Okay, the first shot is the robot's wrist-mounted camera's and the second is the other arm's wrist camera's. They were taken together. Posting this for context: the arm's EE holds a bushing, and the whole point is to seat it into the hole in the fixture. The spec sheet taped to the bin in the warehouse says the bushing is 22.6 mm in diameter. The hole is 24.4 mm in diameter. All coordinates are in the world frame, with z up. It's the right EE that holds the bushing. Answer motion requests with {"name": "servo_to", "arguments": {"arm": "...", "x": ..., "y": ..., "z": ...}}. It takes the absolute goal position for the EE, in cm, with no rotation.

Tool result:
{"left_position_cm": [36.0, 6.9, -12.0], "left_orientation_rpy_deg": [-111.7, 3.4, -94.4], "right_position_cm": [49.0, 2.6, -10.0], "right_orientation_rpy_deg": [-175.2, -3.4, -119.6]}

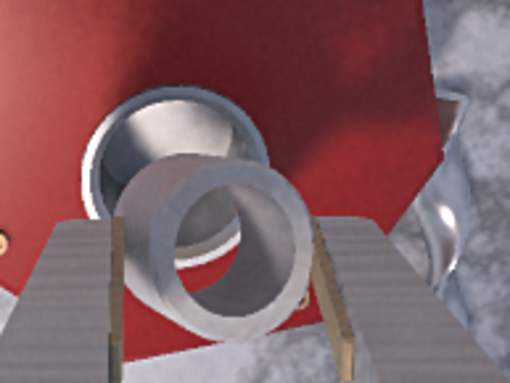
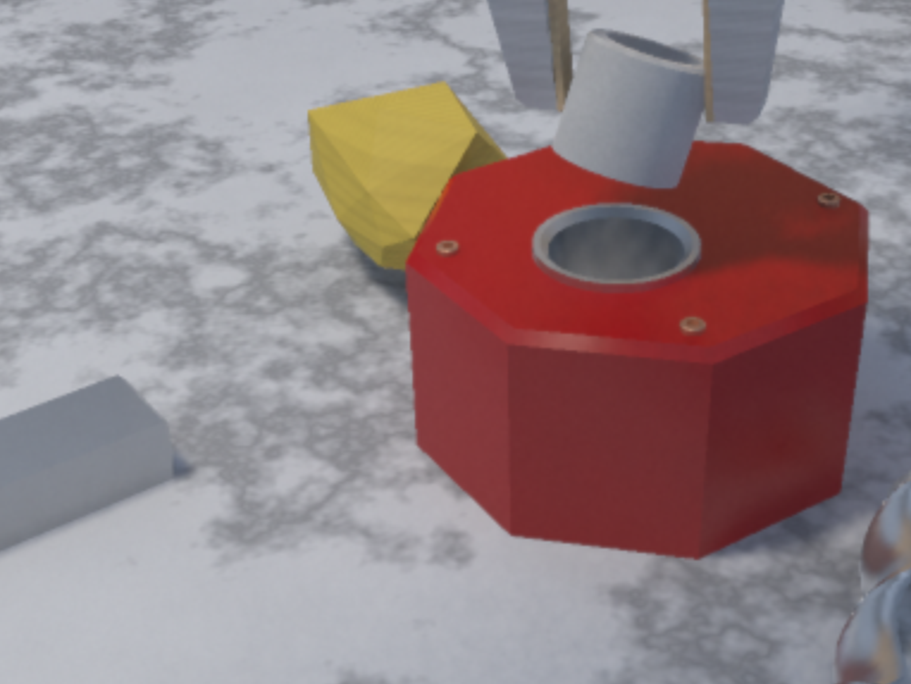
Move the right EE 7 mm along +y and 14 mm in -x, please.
{"name": "servo_to", "arguments": {"arm": "right", "x": 47.6, "y": 3.3, "z": -10.0}}
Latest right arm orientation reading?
[-175.2, -3.4, -119.6]
